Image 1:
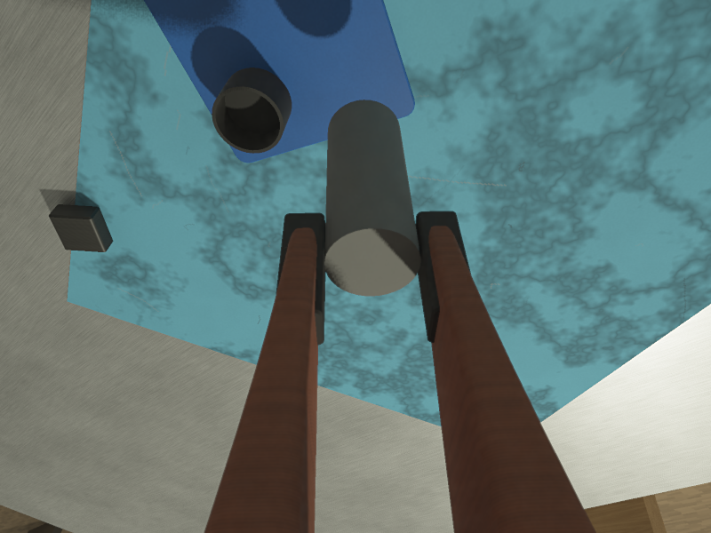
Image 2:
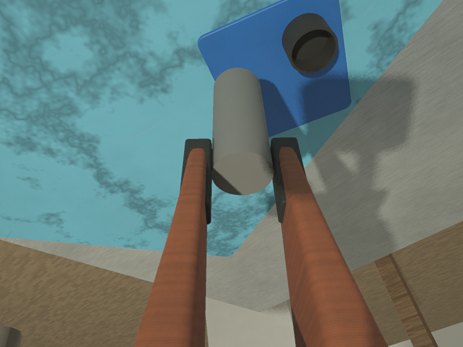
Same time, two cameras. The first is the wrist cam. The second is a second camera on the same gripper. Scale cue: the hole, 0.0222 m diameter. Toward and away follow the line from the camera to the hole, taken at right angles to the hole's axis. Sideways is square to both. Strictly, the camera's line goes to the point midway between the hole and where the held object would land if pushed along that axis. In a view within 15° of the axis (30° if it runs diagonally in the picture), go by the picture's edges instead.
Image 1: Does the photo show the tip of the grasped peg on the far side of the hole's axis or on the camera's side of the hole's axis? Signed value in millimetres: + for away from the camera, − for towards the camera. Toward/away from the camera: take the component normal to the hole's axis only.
-21.1
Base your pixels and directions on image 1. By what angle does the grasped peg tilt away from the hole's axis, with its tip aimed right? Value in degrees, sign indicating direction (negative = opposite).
-7.3
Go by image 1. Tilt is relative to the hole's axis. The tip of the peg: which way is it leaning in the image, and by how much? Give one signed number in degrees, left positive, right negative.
7.3°
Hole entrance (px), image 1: (247, 121)
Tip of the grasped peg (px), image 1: (363, 133)
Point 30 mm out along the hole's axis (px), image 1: (223, 169)
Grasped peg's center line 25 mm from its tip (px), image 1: (367, 183)
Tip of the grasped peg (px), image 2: (237, 89)
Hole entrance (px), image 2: (313, 51)
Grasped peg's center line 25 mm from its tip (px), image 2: (239, 122)
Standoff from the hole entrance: 16.7 mm
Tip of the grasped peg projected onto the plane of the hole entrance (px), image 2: (231, 70)
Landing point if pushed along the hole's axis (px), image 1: (368, 107)
